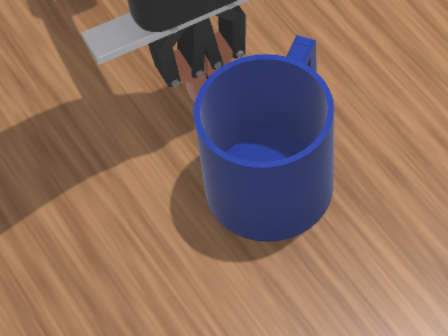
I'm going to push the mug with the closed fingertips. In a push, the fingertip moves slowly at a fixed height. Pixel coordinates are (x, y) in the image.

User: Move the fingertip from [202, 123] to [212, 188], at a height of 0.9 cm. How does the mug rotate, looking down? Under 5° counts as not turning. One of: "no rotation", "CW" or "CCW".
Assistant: CCW
